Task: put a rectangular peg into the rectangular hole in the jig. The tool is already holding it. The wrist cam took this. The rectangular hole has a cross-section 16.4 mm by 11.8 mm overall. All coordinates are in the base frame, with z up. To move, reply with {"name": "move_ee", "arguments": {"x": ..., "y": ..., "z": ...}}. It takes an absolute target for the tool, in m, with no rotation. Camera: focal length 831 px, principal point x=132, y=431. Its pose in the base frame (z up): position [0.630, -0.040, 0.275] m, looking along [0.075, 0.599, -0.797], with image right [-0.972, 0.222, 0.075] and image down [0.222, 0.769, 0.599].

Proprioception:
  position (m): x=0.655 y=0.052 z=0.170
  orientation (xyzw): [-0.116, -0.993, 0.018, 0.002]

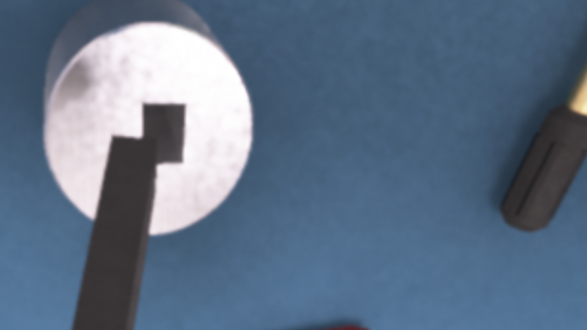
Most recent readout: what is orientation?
[-0.116, -0.993, 0.018, 0.002]

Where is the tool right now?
x=0.655 y=0.052 z=0.170

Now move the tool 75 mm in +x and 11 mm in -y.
{"name": "move_ee", "arguments": {"x": 0.730, "y": 0.041, "z": 0.170}}

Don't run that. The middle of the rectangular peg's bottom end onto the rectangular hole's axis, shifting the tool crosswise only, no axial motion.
{"name": "move_ee", "arguments": {"x": 0.646, "y": 0.063, "z": 0.170}}
